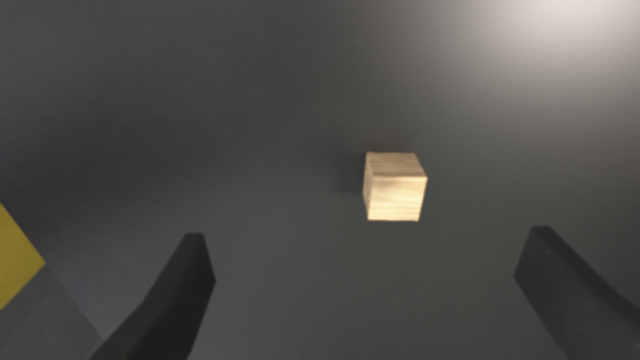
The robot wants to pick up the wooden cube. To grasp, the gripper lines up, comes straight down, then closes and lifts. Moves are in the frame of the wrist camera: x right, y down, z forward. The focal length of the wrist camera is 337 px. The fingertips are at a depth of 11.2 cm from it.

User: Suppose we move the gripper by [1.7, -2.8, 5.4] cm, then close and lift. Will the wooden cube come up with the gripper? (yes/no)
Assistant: yes

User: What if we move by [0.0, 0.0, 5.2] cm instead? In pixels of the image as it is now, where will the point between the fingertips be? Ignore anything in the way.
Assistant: [350, 231]

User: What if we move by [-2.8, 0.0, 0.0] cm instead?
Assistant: [279, 256]

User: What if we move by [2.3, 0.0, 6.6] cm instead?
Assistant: [390, 228]

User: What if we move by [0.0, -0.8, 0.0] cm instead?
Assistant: [364, 232]

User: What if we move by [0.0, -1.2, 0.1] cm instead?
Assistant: [364, 220]

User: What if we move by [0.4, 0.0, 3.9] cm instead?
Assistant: [362, 236]

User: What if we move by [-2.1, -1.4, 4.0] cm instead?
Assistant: [305, 205]
